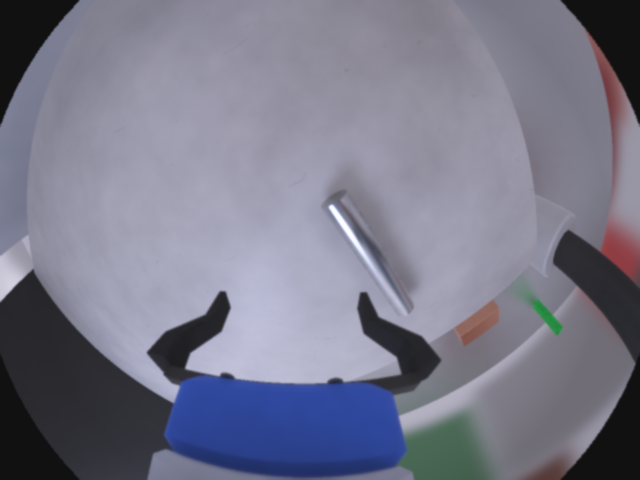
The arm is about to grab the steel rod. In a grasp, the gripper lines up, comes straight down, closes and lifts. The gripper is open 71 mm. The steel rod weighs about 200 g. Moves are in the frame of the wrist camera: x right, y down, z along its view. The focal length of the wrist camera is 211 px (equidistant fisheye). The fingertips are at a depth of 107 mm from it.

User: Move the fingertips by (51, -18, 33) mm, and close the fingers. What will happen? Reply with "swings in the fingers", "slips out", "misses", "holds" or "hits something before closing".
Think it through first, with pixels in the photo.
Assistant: Open fingertips: (320, 263) and (417, 261)
Their height above the table: 6 mm
Way in: clear.
The fingers overlap it by 12 mm from their tips.
Width at the pads: 28 mm
Once gripped, the pads press on it head-on.
Weight: about 200 g
Center of mass: (377, 264), 1 mm horizontally from the middle of where it's gripped
The pads can hold that.
Answer: holds

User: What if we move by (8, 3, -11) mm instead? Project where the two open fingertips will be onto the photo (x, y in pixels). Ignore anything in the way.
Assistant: (234, 312) and (377, 311)

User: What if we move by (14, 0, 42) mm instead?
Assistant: (269, 285) and (366, 284)

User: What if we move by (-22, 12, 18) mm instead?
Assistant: (211, 306) and (317, 311)
